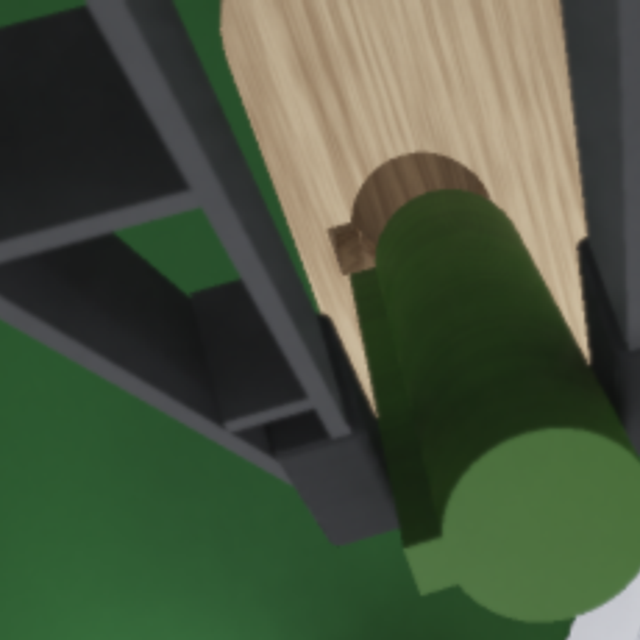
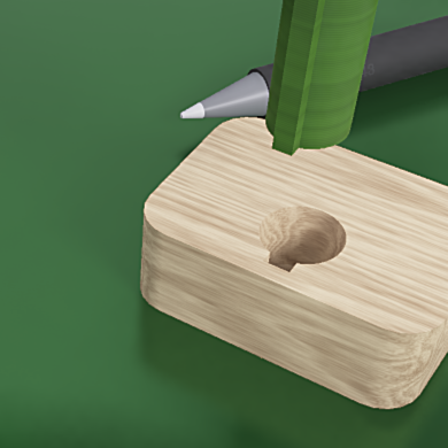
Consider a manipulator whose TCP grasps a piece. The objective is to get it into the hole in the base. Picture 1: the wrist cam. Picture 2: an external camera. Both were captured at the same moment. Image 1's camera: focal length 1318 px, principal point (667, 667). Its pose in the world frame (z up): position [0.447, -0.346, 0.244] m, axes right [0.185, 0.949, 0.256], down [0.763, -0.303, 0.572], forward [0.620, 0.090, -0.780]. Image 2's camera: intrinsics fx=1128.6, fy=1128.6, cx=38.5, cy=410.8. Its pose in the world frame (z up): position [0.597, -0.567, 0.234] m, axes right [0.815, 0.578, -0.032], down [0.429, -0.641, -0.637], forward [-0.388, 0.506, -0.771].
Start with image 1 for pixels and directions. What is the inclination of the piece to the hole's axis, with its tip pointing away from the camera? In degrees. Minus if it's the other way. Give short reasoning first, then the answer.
If it were straight, the piece would be seen about 20° from end-on
It's seen about 20° from end-on
Its rear end leans 20 - 20 = 0°
Final answer: 0
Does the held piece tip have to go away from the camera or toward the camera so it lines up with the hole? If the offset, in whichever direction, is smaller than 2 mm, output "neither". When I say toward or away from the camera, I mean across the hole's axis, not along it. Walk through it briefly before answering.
Image 1: tip at (451, 265), hole at (425, 227)
Image 2: tip at (307, 123), hole at (302, 234)
Let g be the gap along the axis, d the offset away from image 1's camera, and s the offset to the right in image 1
s ≈ 1.7 mm
In image 1 it looks 5.8 mm out along the axis: 0.31 g + 0.95 d - 0.01 s = 5.8
In image 2 it looks 26.9 mm out along the axis: 0.76 g - 0.18 d + 0.63 s = 26.9
Solving: g = 32.9 mm, d = -4.6 mm
Final answer: Away
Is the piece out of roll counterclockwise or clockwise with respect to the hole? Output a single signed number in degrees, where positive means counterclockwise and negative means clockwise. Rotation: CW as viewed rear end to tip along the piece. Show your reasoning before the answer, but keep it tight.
Across its tip, its midline runs from (367, 289) to (534, 241)
Matched to the hole, that would run from (367, 289) to (534, 241)
So it's rolled about 0°
Final answer: 0
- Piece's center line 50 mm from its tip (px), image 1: (510, 418)
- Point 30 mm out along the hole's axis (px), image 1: (448, 292)
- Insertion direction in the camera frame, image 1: [-0.26, -0.57, 0.78]
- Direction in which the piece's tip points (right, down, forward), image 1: [-0.26, -0.57, 0.78]
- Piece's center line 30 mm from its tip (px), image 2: (327, 13)
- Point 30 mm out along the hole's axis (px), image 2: (320, 142)
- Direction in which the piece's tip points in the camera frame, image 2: [0.03, 0.64, 0.77]
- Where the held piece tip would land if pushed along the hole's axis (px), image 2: (289, 225)
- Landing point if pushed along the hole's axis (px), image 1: (424, 195)
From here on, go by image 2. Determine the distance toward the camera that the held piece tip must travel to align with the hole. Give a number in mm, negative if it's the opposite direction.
2.9
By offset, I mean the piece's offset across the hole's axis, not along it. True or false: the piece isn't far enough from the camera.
False
